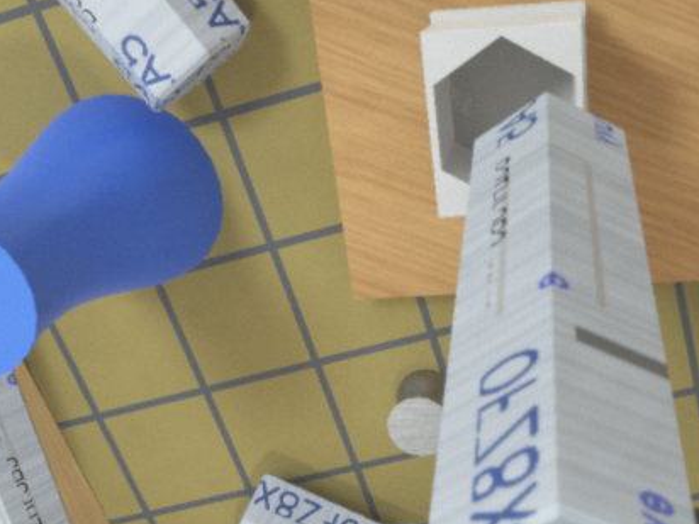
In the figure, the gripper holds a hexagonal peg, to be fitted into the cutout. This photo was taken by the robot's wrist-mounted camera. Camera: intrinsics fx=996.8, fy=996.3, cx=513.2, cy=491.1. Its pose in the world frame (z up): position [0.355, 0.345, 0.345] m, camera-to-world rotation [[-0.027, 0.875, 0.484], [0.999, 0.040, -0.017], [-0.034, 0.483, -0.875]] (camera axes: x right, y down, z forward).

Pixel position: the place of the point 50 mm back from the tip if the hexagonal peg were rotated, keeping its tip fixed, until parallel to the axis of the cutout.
(550, 223)
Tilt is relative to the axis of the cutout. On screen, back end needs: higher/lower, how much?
Higher, 12°
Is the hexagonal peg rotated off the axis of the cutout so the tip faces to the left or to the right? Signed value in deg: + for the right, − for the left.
-1
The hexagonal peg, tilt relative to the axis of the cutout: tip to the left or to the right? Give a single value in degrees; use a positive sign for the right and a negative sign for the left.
-1
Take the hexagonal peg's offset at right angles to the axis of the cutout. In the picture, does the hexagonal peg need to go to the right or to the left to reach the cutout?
It needs to go to the left.
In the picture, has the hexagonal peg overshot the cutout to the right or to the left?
It has overshot to the right.
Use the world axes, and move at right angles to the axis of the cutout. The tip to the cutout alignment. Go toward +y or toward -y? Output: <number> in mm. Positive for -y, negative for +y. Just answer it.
12.0
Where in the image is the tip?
(551, 174)
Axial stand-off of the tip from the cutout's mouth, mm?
Hard to tell when looking along the axis: about 0 to 26 mm. A look from the side would settle it.
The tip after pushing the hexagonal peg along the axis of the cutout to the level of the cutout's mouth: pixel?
(551, 162)
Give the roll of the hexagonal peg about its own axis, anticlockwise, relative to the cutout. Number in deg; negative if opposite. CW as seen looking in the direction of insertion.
0
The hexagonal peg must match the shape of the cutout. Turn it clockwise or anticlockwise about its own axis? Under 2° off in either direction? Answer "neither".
neither
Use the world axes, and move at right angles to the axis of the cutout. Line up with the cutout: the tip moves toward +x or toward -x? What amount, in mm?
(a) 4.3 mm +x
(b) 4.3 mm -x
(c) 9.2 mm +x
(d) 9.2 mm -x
d
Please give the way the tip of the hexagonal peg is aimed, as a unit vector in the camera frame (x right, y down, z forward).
[0.02, -0.65, 0.76]
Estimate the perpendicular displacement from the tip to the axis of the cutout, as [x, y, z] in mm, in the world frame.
[-9.2, -12.0, 0.0]
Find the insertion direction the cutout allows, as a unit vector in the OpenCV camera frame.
[0.03, -0.48, 0.88]
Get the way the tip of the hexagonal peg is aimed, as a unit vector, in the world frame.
[-0.20, -0.02, -0.98]
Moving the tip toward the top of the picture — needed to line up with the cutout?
Yes
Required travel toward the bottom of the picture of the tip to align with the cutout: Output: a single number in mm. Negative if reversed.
-9.5
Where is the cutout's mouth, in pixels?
(506, 124)
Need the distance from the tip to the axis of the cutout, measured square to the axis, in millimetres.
15.1 mm
